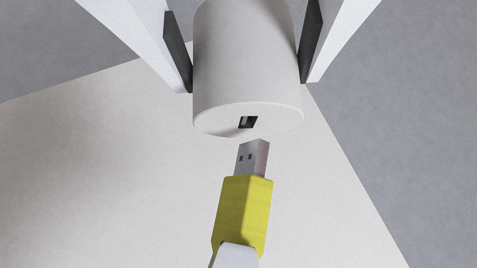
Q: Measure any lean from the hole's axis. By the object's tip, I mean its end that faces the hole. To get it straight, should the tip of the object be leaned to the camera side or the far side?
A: Lean it 4.3° to the camera side.
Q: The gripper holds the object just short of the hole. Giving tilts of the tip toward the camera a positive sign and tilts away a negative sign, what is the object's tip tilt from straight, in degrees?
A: -4.3°
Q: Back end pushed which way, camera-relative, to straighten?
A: Away from the camera.
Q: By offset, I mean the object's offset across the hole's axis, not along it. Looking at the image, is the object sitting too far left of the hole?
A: No
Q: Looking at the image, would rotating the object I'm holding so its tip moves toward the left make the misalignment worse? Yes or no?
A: No
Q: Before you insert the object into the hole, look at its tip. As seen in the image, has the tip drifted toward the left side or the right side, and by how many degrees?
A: The right side, 13.1 degrees
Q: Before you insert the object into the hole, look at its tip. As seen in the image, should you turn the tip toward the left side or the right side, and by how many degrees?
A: The left side, 13.1 degrees
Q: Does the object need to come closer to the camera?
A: Yes.
